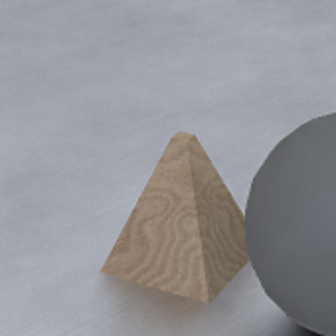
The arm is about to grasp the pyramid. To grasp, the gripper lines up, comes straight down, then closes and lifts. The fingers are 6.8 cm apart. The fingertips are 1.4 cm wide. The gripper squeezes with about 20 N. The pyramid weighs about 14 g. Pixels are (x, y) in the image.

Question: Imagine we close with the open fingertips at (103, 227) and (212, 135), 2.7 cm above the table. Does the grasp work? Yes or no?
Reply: Yes
